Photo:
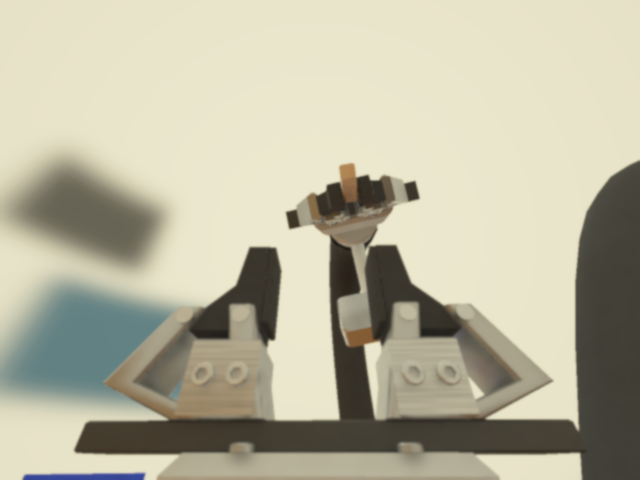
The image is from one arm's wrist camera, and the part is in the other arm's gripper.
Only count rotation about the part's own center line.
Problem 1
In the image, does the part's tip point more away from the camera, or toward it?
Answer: toward
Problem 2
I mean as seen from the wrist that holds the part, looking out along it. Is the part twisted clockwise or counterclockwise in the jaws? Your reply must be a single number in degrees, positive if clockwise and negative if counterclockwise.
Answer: -6
